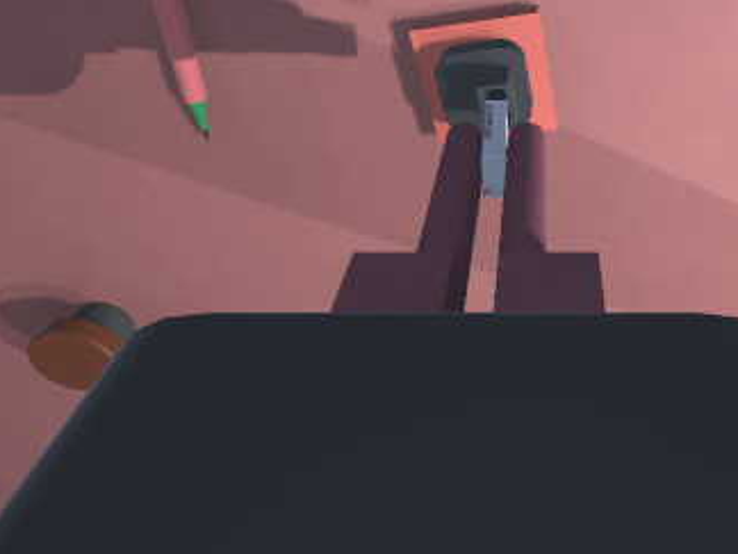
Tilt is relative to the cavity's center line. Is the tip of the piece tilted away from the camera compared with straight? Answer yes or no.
yes
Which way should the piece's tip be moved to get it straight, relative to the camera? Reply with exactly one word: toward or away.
toward
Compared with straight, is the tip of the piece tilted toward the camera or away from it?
The tip is tilted 3° away from the camera.
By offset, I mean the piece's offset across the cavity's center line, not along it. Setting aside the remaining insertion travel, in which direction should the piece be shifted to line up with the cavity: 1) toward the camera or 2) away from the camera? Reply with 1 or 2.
2
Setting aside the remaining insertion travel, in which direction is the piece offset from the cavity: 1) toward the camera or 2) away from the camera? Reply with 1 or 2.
1
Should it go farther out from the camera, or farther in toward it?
Farther out from the camera, 8.3 mm.
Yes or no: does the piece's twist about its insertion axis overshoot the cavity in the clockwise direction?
Yes
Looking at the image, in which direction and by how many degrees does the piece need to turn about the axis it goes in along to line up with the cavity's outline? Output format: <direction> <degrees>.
counterclockwise 9
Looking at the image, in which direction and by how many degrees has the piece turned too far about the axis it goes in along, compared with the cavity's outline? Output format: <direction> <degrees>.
clockwise 9
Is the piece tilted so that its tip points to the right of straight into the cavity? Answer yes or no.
no
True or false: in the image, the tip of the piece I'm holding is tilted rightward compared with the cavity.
False
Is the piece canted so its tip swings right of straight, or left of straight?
Left
